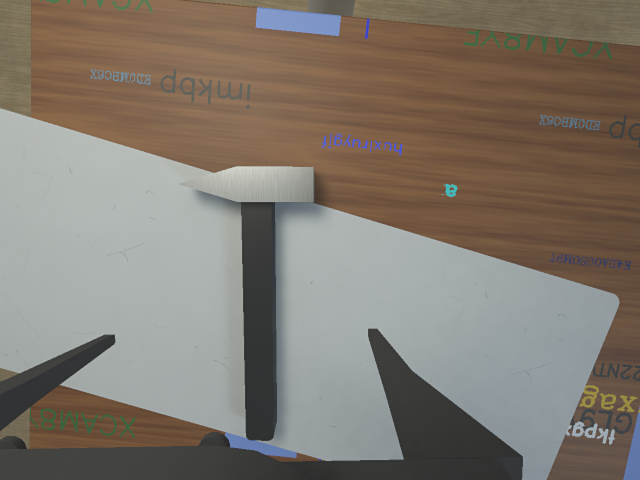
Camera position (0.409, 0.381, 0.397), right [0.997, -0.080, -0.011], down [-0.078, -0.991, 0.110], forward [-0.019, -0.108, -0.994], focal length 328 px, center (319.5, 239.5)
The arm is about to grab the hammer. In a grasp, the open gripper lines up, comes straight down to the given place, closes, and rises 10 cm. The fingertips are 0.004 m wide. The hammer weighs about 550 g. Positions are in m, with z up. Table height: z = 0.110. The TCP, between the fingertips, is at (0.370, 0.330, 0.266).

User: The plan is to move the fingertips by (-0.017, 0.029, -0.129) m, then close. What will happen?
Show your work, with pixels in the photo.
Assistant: Open fingertips: (190, 239) and (322, 236)
Their height above the table: 0.027 m
Way in: clear.
Between the pads: nothing. They close 0.006 m short of it.
Answer: The fingers miss it, and close on air.
